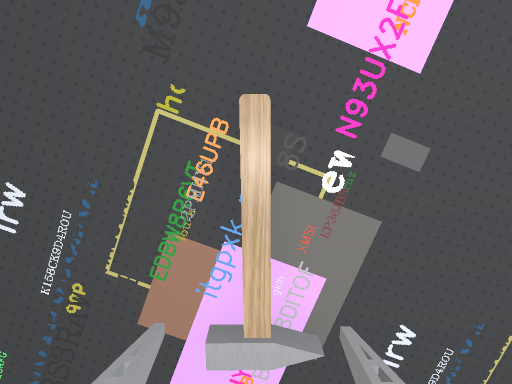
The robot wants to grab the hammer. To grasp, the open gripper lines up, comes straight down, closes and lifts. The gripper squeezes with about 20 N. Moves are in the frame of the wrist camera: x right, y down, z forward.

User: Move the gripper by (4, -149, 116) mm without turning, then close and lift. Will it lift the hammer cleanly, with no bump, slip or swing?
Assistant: No

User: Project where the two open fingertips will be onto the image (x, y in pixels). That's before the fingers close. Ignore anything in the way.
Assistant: (212, 80) and (304, 82)
